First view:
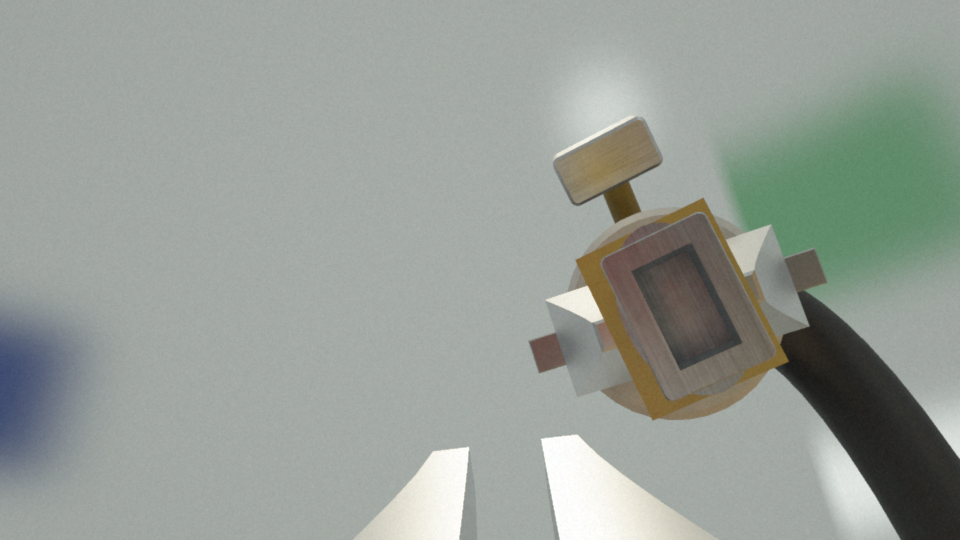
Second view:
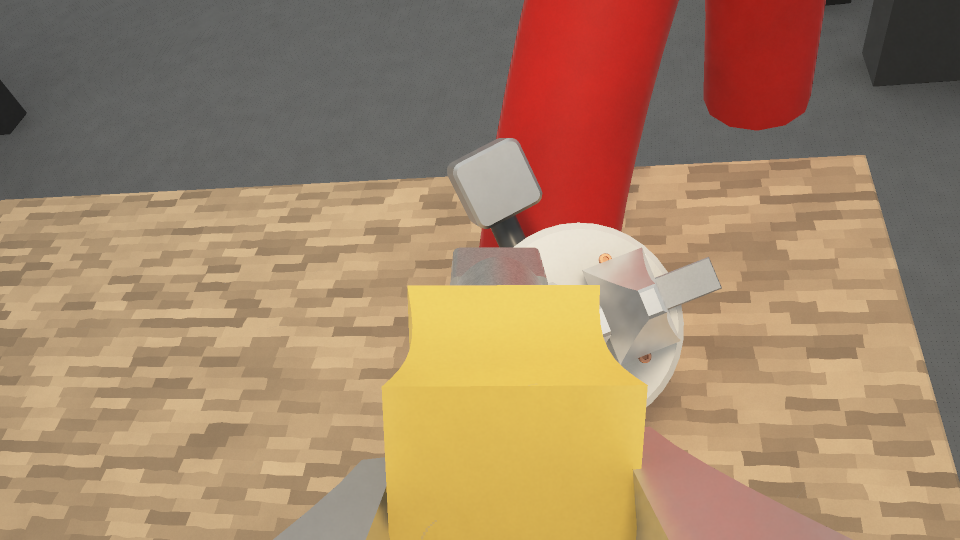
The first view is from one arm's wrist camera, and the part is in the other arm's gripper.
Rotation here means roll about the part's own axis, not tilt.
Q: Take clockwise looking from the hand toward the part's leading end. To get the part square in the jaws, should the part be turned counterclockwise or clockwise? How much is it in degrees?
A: Counterclockwise, 7°
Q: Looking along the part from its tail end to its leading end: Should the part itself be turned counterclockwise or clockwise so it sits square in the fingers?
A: Counterclockwise
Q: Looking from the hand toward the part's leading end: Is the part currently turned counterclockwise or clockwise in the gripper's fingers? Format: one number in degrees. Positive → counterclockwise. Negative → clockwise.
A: -7
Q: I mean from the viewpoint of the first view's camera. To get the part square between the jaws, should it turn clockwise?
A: Yes
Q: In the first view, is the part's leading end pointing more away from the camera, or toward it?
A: Toward
